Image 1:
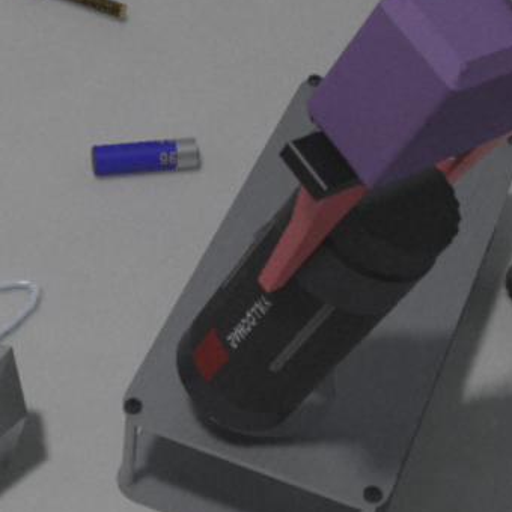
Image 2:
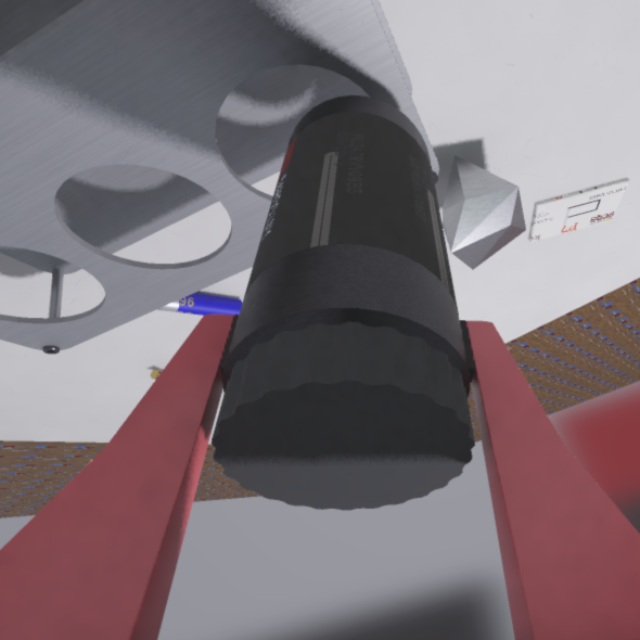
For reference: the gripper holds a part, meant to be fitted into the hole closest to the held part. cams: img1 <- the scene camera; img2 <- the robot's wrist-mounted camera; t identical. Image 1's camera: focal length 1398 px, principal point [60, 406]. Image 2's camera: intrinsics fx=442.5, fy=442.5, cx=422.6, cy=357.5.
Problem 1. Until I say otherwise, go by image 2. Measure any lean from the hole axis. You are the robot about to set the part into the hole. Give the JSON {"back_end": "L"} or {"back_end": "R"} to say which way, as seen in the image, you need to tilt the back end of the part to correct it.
{"back_end": "R"}
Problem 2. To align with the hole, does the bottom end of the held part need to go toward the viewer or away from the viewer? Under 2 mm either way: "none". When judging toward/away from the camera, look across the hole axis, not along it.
none
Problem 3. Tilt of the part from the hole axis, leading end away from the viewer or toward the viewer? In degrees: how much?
18° away
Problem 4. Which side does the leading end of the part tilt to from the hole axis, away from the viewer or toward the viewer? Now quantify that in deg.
18° away
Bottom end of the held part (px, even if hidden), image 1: [234, 375]
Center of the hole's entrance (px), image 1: [261, 376]
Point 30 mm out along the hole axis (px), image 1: [271, 324]
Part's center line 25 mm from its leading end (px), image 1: [265, 339]
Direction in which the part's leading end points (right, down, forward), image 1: [-0.34, 0.49, 0.80]
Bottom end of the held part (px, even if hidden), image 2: [360, 170]
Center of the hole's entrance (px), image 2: [305, 147]
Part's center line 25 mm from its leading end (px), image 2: [358, 209]
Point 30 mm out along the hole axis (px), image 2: [317, 213]
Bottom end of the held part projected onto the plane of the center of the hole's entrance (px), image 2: [353, 141]
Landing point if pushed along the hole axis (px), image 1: [230, 399]
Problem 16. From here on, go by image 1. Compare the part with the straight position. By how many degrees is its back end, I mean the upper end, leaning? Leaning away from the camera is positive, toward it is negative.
-2°
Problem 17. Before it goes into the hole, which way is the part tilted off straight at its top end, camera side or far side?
Camera side
